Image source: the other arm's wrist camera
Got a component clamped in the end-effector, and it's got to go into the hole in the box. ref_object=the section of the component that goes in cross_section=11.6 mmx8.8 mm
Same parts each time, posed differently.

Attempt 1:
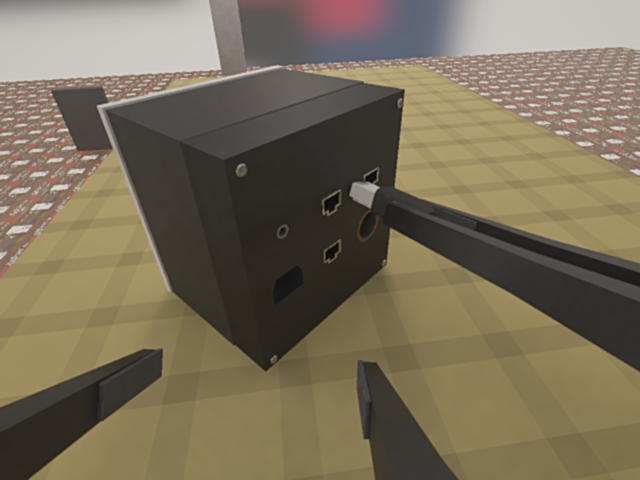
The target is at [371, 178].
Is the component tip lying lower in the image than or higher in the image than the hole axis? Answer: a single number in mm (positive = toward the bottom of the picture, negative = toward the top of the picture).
7.0
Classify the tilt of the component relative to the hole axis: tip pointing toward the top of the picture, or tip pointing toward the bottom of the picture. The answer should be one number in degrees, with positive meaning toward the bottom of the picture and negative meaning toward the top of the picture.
-3.8
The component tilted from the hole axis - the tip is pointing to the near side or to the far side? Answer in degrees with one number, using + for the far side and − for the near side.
5.7
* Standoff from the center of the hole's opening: 2.0 mm

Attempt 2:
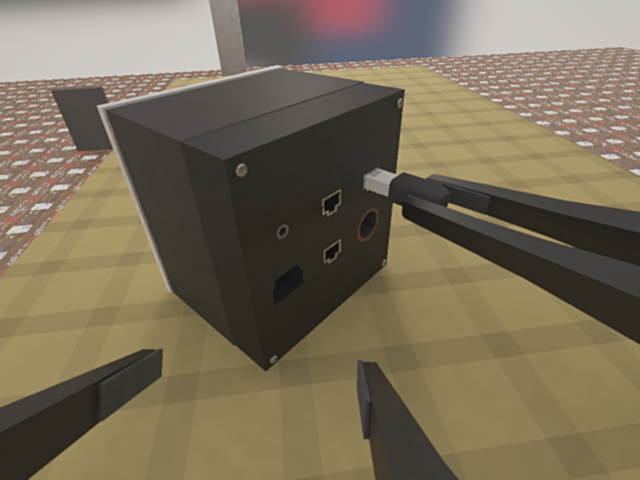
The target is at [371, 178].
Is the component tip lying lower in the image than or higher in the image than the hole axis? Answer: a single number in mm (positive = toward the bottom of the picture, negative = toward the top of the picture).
-0.1
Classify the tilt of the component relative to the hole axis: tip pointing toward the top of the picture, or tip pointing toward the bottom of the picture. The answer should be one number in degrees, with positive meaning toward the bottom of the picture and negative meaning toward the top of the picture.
-0.1
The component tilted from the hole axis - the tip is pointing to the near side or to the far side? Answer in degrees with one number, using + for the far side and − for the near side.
-0.1
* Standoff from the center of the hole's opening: 0.2 mm
